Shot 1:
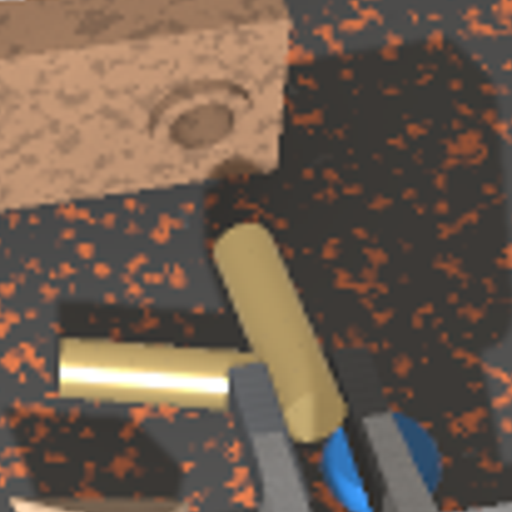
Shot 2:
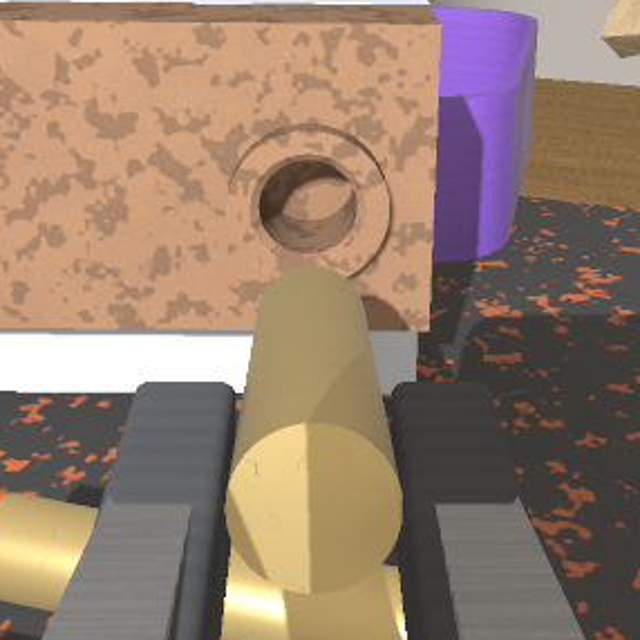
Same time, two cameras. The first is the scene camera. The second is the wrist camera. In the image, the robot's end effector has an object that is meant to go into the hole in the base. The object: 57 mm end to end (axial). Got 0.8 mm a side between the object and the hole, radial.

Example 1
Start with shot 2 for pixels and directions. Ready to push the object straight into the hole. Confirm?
No. Swing the object's rear end 10° to the far side, pivoting on its tip. Move the object 3 mm to the near side. Then slide it straight in.
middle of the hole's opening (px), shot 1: (204, 130)
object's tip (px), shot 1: (243, 248)
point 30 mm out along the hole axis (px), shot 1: (236, 225)
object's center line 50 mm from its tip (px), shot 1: (304, 393)
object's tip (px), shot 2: (311, 319)
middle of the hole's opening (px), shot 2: (308, 210)
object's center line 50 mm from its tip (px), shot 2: (313, 472)
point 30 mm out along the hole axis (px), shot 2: (306, 286)
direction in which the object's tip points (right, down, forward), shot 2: [-0.01, -0.12, 0.99]
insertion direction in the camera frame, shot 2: [0.00, -0.29, 0.96]
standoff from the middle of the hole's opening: 35 mm
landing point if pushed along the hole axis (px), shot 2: (311, 225)
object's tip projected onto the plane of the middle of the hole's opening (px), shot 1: (206, 137)
